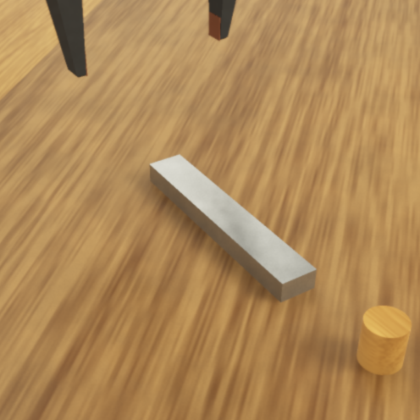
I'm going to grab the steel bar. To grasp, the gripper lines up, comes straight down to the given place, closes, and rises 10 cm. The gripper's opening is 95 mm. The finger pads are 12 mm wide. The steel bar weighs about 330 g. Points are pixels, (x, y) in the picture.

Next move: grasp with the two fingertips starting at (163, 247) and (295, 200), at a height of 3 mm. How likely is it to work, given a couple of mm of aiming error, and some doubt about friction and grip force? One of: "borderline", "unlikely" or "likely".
likely
